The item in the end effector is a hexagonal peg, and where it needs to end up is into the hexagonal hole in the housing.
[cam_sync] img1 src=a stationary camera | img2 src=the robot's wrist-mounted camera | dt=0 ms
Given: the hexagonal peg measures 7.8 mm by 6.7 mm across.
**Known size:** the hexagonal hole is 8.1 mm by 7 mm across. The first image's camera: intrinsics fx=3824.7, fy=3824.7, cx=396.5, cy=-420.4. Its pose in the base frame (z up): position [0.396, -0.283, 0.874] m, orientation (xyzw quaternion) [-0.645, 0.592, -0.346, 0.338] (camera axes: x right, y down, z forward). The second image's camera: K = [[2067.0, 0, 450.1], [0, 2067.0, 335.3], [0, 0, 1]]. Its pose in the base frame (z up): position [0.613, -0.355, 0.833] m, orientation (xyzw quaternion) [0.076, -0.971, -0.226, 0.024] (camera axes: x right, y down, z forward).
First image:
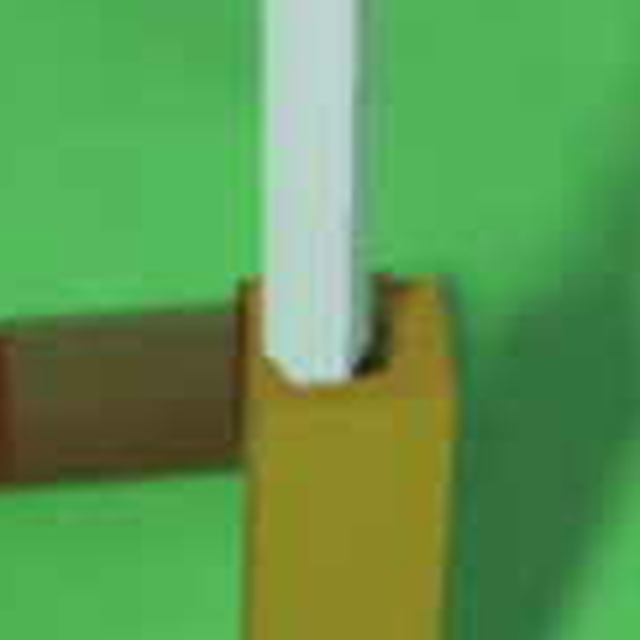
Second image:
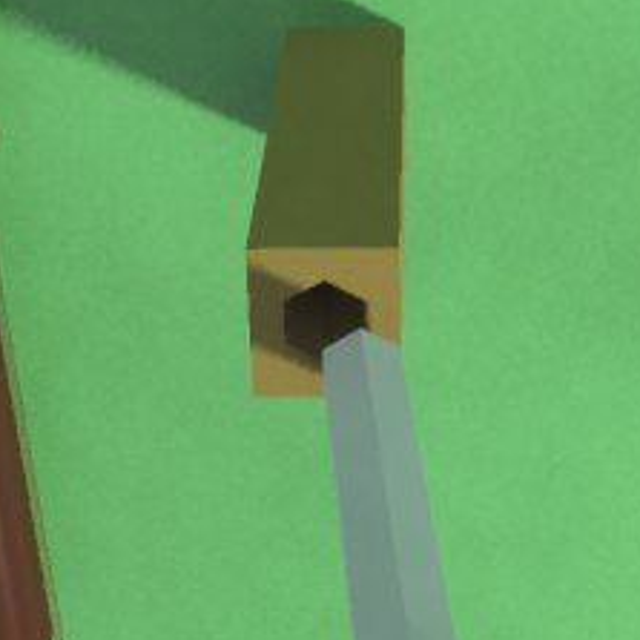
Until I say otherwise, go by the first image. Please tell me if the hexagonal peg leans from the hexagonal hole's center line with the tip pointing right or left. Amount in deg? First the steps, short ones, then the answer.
Tip at (316, 348)
30 mm back along its center line: (320, 61)
If it were straight, that would be at (331, 32)
The difference has a component of 9.1 px left
At about 14.31 px/mm, that's 9.1 / 14.31 = 0.6 mm
Its back end leans asin(0.6 / 30) = 1° that way, so its tip points right
So: 1° right
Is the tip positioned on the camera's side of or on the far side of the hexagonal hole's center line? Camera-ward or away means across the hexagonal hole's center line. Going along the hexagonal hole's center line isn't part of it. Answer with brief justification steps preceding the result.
The first image: tip at (316, 348), hexagonal hole at (350, 340)
The second image: tip at (361, 366), hexagonal hole at (324, 324)
Let g be the gap along the axis, d the offset away from the first image's camera, and s the offset to the right in the first image
s ≈ -2.5 mm
In the first image it looks -0.7 mm out along the axis: 0.73 g + 0.69 d = -0.7
In the second image it looks 3.5 mm across the axis (right is positive): -1.0 d + 0.01 s = 3.5
Solving: g = 2.4 mm, d = -3.5 mm
So: Camera's side
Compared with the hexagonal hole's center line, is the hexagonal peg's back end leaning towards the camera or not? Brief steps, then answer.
Tip at (316, 348)
30 mm back along its center line: (320, 61)
If it were straight, that would be at (331, 32)
The difference has a component of 27.6 px towards the camera
At about 9.1 px/mm, that's 27.6 / 9.1 = 3.0 mm
Its back end leans asin(3.0 / 30) = 6° that way, so its tip points away from the camera
So: Yes
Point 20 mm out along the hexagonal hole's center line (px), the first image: (361, 136)
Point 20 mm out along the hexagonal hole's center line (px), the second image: (313, 435)
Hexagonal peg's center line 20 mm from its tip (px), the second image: (380, 489)
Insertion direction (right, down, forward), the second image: [-0.01, -0.44, 0.90]
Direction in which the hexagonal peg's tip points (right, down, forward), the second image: [-0.11, -0.47, 0.88]
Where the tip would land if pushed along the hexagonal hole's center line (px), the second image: (362, 353)
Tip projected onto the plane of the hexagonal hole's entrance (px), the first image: (315, 372)
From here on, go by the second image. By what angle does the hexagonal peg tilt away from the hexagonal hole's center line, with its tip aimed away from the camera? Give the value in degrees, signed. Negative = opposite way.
-1
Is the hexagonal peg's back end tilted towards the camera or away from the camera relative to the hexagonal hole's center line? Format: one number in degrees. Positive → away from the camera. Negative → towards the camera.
+1
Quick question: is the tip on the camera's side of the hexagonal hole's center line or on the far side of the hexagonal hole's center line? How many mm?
2.6 mm to the far side
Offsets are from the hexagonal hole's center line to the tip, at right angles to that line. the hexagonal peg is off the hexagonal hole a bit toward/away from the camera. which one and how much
away, 2.6 mm
